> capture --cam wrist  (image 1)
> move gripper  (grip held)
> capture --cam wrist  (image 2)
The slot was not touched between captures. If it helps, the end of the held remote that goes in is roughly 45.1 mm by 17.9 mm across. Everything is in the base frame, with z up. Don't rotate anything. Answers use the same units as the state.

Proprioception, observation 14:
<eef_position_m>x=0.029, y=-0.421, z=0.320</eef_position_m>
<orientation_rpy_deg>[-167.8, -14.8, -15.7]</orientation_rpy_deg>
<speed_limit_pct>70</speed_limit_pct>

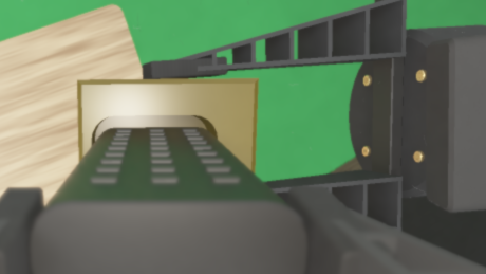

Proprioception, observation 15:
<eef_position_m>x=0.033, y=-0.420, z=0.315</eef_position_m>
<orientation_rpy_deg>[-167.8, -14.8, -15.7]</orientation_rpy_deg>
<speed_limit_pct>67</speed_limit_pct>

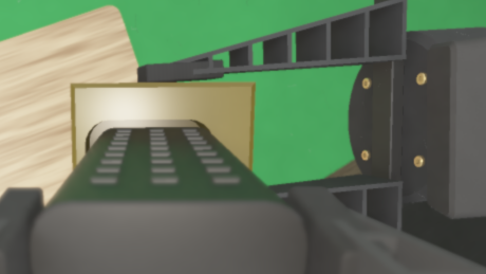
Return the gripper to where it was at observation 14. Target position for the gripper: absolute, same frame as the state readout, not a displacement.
x=0.029, y=-0.421, z=0.320
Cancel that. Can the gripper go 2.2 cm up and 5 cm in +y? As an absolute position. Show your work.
Now at x=0.033, y=-0.420, z=0.315
Move by x=0.000, y=0.050, z=0.022
x: 0.033 + 0.000 = 0.033
y: -0.420 + 0.050 = -0.370
z: 0.315 + 0.022 = 0.337
So: x=0.033, y=-0.370, z=0.337
